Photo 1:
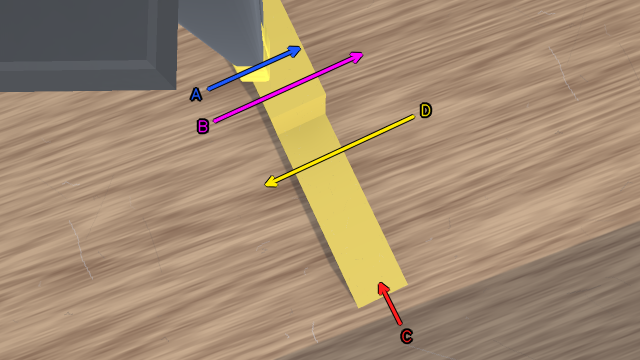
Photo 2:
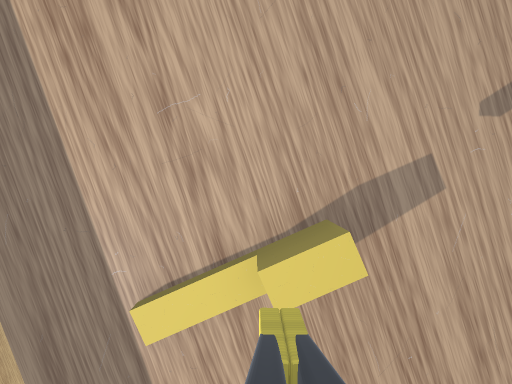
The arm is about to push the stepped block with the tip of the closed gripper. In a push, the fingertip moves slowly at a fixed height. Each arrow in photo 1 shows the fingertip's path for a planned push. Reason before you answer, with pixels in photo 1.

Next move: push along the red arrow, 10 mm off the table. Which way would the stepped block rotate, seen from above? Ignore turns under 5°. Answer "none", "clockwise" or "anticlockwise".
Center of mass: [299, 117]
Path: [400, 323] to [380, 284]
The line of the push goes through the center of mass.
That leaves almost no lever to turn it.
Answer: none
